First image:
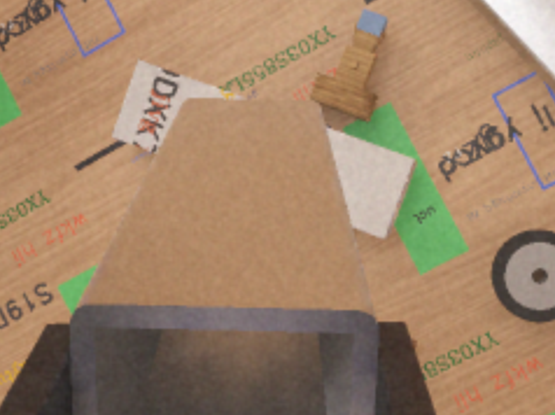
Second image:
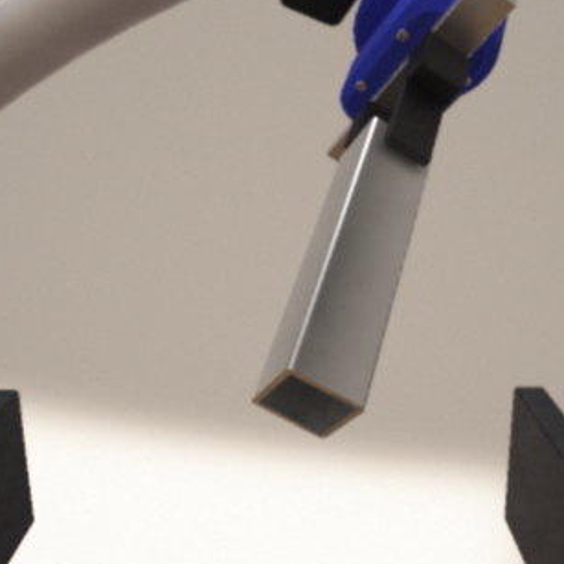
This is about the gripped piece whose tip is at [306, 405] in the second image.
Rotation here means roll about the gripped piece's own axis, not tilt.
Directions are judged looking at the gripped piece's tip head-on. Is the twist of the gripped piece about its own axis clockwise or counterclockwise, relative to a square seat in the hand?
counterclockwise
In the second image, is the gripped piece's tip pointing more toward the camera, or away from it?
toward
